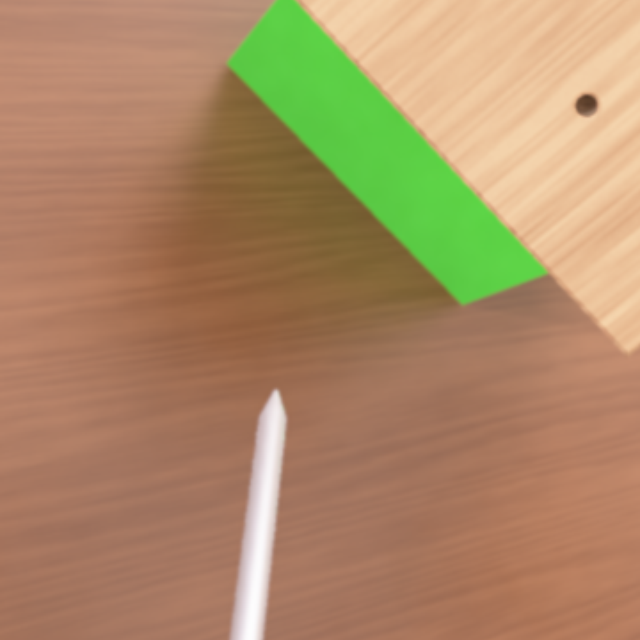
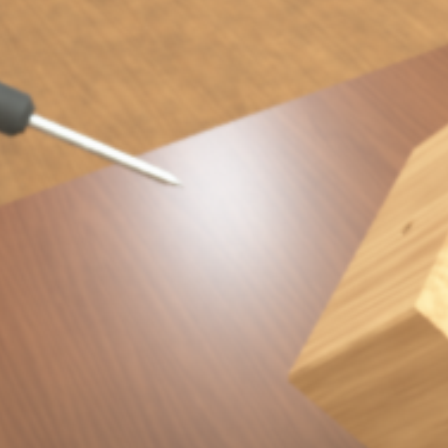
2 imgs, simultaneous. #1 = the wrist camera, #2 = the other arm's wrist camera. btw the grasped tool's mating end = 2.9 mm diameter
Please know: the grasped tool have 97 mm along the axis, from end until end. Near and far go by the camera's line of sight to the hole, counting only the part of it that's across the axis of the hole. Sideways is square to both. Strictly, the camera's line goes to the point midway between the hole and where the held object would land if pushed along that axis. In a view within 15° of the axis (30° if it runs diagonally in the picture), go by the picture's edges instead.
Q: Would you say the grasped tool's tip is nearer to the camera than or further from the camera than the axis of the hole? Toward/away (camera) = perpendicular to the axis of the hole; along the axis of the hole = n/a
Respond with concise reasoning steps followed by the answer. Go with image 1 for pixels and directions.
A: Image 1: tip at (276, 391), hole at (586, 106)
Image 2: tip at (183, 185), hole at (406, 227)
Let g be the gap along the axis, d the offset away from image 1's camera, and s the offset to the right in image 1
s ≈ -21.0 mm
In image 1 it looks 36.1 mm out along the axis: 0.23 g + 0.92 d + 0.31 s = 36.1
In image 2 it looks 44.1 mm out along the axis: 0.96 g + 0.09 d - 0.26 s = 44.1
Solving: g = 36.8 mm, d = 37.1 mm
So: further
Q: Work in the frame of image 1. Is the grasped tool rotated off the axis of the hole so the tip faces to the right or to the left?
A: left
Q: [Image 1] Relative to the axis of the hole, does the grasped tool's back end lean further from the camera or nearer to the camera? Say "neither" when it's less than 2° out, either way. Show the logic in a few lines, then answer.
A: Tip at (276, 391)
20 mm back along its center line: (258, 534)
If it were straight, that would be at (214, 490)
The difference has a component of 34.1 px further from the camera
At about 8.29 px/mm, that's 34.1 / 8.29 = 4.1 mm
Its back end leans asin(4.1 / 20) = 12° that way, so its tip points nearer to the camera
So: further
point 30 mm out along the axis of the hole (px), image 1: (579, 168)
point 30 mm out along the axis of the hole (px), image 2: (300, 129)
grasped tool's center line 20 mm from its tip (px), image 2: (100, 150)
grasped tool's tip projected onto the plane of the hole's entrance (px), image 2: (300, 288)
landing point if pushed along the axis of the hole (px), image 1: (351, 270)
